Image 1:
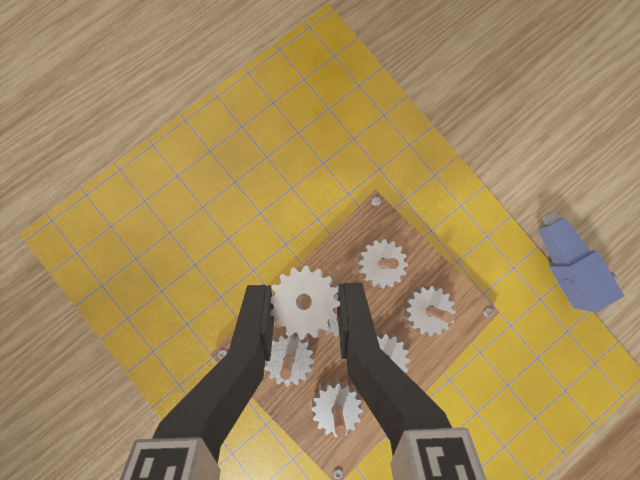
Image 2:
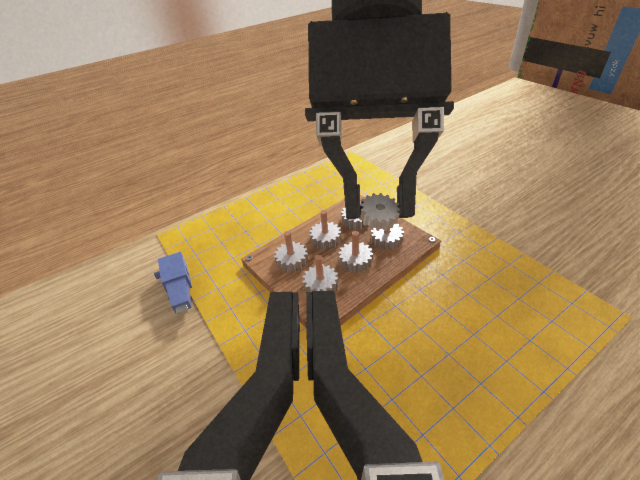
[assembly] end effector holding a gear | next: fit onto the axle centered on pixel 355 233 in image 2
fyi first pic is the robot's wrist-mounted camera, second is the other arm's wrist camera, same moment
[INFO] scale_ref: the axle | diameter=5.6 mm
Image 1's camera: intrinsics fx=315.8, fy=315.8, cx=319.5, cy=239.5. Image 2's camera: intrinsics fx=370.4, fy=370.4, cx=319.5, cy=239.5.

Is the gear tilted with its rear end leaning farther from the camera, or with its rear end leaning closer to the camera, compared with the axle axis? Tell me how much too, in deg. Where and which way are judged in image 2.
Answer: Closer, 7°
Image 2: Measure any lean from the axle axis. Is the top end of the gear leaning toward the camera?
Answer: Yes
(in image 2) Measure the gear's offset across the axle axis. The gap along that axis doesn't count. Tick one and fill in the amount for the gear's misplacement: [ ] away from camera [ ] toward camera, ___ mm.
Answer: Toward camera, 10.4 mm
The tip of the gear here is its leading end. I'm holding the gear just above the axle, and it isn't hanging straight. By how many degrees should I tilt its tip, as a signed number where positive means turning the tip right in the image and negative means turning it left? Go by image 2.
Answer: 7°
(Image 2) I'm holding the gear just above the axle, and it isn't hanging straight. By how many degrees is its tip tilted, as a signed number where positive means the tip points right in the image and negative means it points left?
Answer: -7°
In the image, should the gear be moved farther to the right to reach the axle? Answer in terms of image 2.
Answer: No
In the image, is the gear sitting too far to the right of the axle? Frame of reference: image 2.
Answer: Yes
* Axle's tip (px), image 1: (340, 317)
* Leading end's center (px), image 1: (307, 302)
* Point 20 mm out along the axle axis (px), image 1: (344, 325)
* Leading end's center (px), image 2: (378, 216)
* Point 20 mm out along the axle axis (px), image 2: (355, 213)
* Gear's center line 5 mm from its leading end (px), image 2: (379, 211)
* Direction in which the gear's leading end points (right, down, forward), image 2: [-0.04, 0.64, 0.77]
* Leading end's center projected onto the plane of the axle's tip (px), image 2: (377, 242)
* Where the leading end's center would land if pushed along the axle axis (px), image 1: (307, 296)
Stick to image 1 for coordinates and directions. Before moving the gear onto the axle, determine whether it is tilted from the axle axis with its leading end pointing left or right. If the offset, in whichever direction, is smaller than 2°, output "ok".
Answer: Right
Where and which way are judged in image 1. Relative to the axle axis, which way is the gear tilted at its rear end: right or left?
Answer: Left
